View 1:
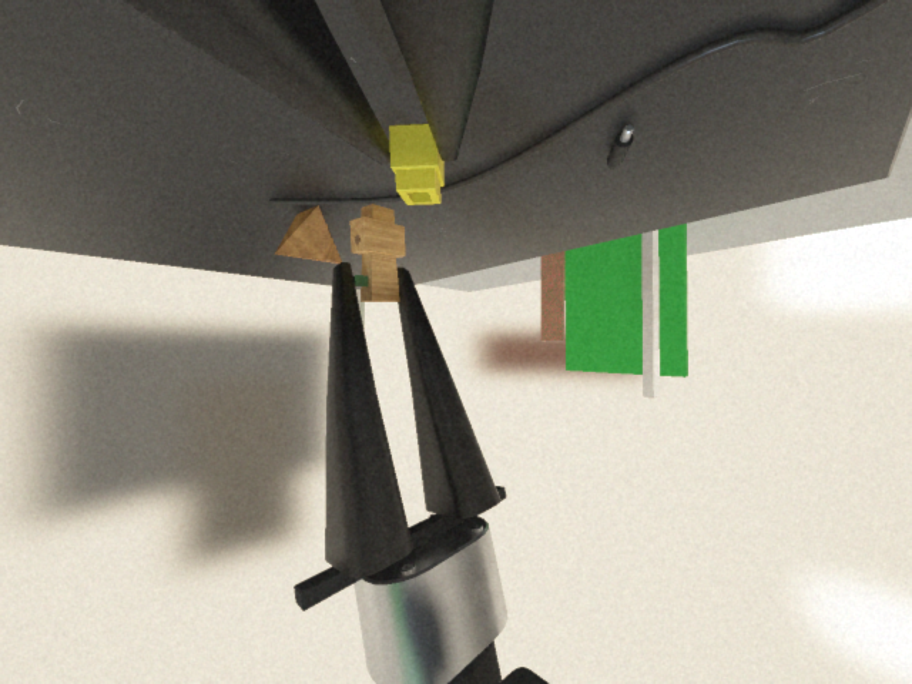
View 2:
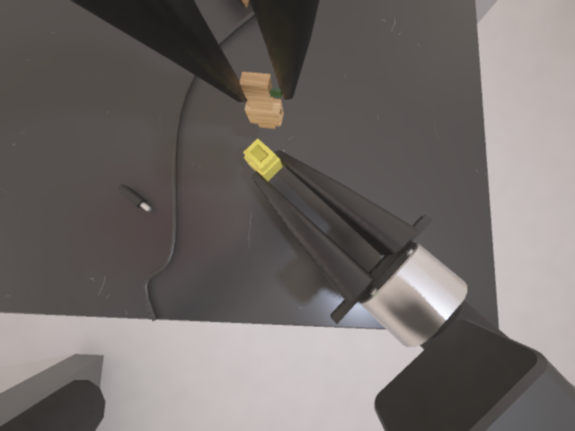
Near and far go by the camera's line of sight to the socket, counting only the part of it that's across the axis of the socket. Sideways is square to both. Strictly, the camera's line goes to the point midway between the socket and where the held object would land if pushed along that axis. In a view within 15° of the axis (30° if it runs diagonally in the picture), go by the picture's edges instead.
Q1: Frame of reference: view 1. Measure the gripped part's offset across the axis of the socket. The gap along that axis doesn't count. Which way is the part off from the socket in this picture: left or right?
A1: left
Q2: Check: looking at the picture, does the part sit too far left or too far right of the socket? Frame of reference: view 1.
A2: Too far left
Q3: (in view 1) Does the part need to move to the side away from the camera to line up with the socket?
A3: No
